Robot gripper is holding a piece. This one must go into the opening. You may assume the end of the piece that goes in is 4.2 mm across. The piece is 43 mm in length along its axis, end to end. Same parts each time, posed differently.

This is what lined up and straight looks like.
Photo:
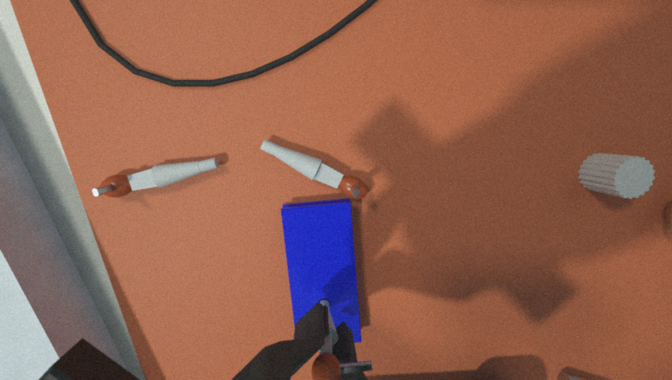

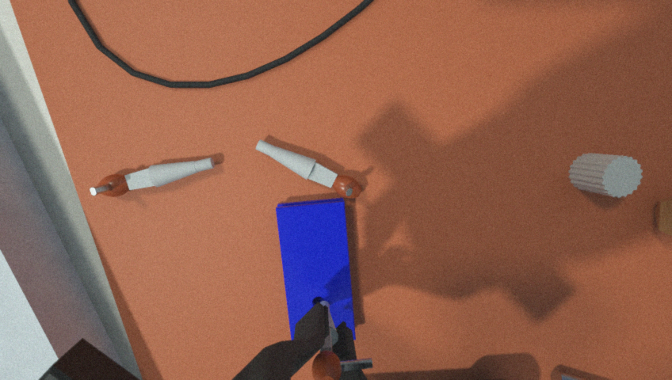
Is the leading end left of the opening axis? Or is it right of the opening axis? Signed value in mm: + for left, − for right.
-2.1
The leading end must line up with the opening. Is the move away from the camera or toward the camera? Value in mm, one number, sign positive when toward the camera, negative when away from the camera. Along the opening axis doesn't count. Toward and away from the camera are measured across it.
0.4
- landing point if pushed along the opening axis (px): (323, 303)
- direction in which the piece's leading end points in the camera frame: [-0.06, -0.15, 0.99]

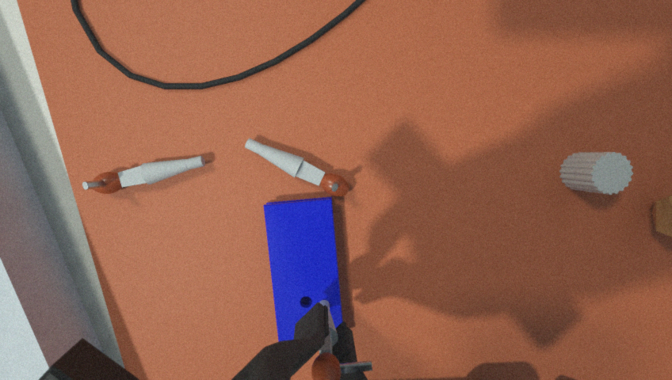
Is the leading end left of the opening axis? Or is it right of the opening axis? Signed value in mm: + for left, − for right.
-7.1
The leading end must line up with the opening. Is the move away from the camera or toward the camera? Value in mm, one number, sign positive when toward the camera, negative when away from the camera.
0.2
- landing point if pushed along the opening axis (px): (324, 304)
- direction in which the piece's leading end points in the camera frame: [-0.05, -0.18, 0.98]
